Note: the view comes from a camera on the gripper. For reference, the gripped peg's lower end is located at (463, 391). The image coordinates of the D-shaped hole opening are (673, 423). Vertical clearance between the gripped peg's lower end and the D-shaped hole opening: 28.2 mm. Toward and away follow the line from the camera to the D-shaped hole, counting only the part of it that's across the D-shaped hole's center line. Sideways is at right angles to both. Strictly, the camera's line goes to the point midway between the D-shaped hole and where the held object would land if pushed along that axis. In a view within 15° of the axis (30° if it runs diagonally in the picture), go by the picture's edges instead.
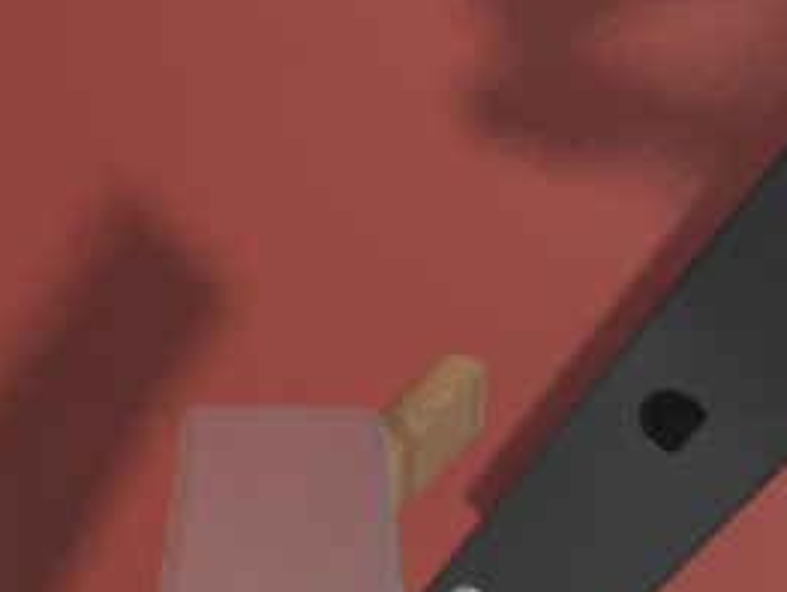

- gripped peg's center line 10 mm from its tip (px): (404, 447)
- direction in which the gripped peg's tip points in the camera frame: [0.54, -0.50, 0.68]
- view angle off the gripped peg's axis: 41°
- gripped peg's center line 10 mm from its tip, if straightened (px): (409, 446)
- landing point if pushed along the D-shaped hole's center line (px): (589, 262)
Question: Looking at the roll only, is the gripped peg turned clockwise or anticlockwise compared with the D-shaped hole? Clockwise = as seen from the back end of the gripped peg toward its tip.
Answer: anticlockwise
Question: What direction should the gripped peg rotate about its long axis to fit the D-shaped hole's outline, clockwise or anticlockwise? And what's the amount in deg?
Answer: 28° clockwise
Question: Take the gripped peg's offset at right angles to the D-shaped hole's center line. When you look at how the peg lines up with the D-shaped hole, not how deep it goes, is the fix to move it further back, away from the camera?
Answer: Yes
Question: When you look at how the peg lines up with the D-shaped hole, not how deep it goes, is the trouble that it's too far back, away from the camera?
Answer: No
